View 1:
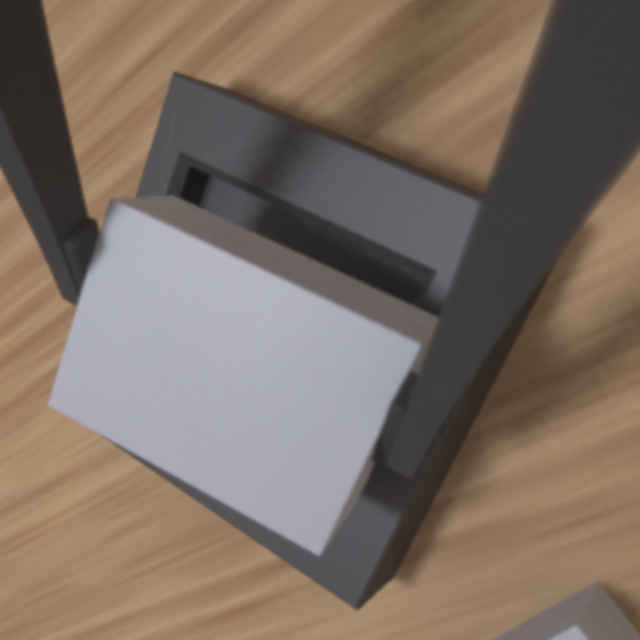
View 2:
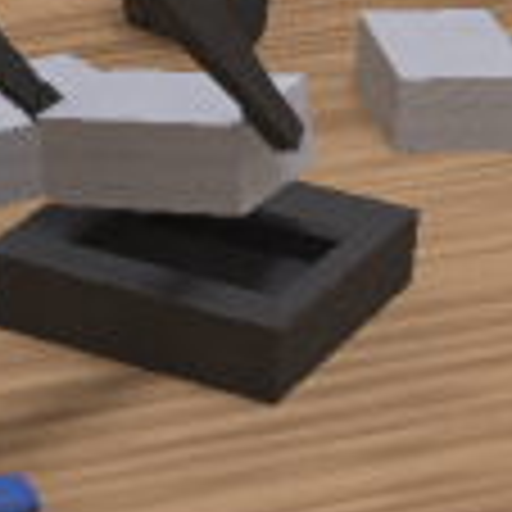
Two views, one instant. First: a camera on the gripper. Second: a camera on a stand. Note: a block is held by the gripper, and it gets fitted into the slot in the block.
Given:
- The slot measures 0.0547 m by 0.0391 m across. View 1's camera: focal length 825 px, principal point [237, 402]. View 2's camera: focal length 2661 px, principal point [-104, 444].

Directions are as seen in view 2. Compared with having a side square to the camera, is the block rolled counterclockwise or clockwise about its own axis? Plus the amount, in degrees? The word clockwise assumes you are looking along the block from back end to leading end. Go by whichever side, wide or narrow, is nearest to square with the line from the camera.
Clockwise, 30 degrees
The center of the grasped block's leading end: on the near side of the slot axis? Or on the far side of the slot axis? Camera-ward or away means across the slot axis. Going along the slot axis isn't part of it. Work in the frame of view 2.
Far side
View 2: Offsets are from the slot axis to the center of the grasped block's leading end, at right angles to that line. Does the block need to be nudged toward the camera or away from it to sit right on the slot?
Toward it
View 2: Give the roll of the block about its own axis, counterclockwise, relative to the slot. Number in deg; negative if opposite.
-1
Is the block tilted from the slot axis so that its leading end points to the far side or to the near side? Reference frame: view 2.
Near side
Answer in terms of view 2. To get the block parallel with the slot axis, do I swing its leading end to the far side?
Yes
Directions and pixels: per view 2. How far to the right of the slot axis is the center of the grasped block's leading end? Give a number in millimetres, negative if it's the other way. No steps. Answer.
-7
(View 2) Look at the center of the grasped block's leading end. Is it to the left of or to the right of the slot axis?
Left
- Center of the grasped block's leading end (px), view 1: [263, 351]
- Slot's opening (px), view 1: [258, 311]
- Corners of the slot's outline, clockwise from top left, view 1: [184, 164], [422, 276], [336, 466], [127, 339]
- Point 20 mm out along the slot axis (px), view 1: [201, 318]
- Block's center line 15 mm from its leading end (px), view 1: [232, 368]
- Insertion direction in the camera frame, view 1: [0.52, -0.15, 0.84]
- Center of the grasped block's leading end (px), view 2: [180, 184]
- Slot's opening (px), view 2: [206, 236]
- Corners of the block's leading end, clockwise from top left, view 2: [47, 204], [123, 154], [314, 163], [242, 216]
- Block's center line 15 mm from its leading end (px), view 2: [173, 125]
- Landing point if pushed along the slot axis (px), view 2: [178, 223]
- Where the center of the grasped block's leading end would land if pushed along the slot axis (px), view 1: [290, 346]
